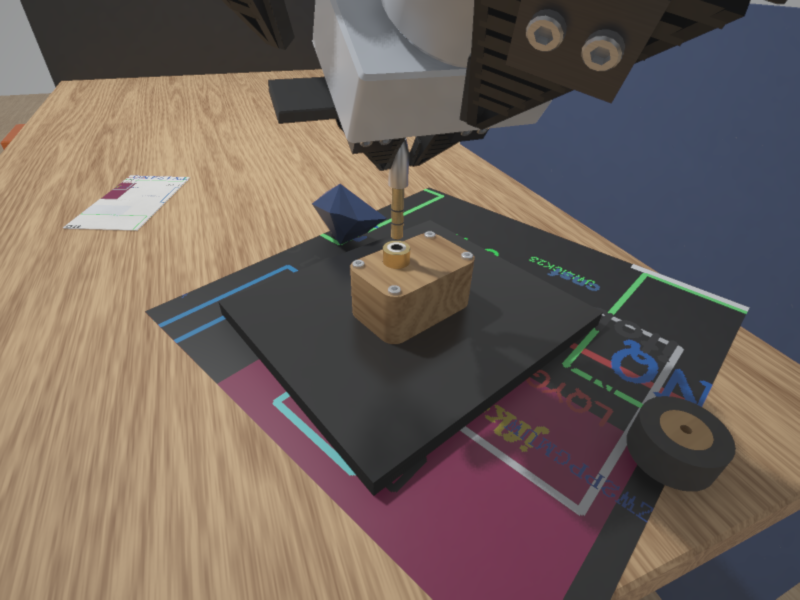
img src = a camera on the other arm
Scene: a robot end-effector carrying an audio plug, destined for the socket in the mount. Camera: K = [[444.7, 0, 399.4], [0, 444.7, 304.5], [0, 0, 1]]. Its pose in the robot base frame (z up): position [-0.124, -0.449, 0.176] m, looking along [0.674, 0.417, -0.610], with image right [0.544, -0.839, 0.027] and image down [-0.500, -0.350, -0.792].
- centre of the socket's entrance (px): x=396, y=247
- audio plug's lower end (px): x=396, y=237
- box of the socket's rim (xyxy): [390, 244, 403, 250]
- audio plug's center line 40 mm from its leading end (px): x=398, y=165
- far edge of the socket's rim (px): x=396, y=244
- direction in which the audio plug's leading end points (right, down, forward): [-0.03, 0.79, 0.61]
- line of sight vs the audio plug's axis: 61°
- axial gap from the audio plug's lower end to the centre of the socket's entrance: 6 mm
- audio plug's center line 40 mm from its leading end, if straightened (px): x=398, y=165
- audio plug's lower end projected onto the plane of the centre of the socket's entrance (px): x=396, y=247
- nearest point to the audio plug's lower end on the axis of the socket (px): x=396, y=237
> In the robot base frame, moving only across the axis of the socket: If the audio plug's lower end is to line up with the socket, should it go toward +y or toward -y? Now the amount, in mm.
0 mm
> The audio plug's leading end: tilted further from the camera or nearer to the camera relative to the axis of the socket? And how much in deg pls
0°
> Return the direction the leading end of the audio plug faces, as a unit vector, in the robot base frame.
[0.00, 0.00, -1.00]
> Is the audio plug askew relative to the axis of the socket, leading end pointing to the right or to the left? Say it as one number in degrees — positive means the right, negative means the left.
0
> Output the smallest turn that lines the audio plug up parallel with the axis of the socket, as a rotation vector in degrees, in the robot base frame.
[0, 0, 0]
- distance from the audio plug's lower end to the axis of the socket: 0 mm
